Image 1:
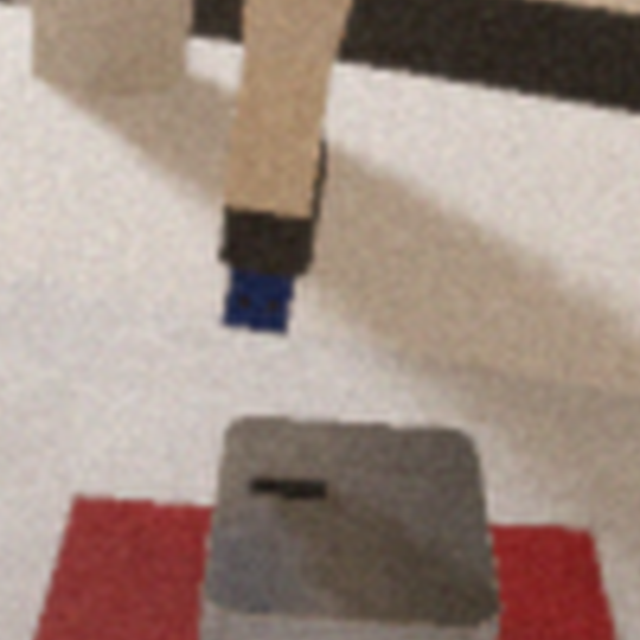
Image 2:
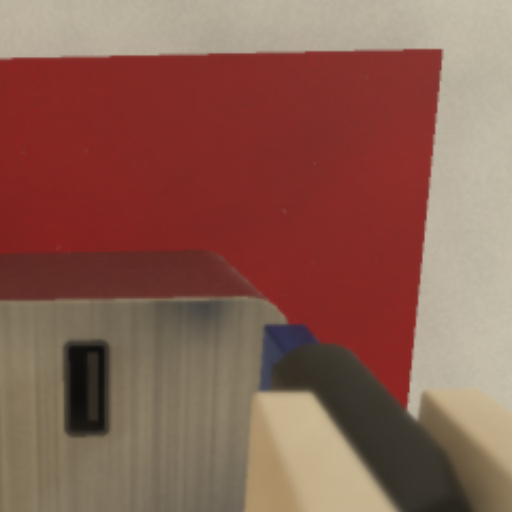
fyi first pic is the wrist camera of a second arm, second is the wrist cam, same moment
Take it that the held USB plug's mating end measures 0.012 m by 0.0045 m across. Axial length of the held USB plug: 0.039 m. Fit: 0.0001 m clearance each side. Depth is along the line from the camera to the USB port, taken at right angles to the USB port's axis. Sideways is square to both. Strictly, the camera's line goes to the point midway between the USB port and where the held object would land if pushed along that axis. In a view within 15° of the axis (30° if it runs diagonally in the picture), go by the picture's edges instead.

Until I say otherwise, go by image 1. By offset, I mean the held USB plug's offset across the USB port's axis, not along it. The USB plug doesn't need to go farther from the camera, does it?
No, it doesn't.
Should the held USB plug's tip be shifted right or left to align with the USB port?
Right
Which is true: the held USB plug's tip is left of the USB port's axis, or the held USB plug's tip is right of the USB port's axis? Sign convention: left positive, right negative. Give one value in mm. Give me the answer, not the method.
8
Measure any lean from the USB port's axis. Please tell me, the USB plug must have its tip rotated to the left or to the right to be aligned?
To the right.
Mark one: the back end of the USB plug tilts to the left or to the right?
right
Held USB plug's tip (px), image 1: [253, 327]
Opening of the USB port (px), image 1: [287, 488]
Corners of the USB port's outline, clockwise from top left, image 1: [252, 479], [322, 484], [322, 497], [251, 492]
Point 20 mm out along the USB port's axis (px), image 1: [295, 385]
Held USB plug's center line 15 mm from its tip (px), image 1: [266, 250]
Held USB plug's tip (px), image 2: [280, 375]
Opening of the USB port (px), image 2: [86, 389]
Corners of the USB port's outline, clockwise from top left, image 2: [68, 345], [104, 345], [104, 431], [69, 431]
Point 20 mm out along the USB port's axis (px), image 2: [93, 443]
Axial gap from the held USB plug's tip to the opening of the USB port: 21 mm
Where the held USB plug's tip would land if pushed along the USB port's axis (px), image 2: [241, 328]
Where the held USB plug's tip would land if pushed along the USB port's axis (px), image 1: [246, 430]
